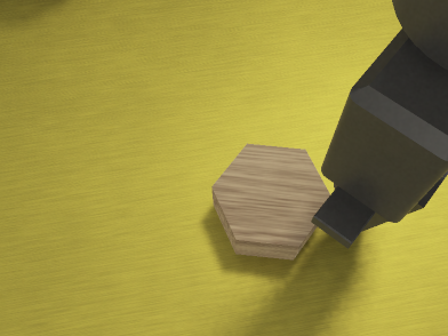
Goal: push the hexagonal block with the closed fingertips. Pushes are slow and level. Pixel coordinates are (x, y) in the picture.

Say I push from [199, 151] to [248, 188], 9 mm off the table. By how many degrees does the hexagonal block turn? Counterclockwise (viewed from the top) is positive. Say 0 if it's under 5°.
0
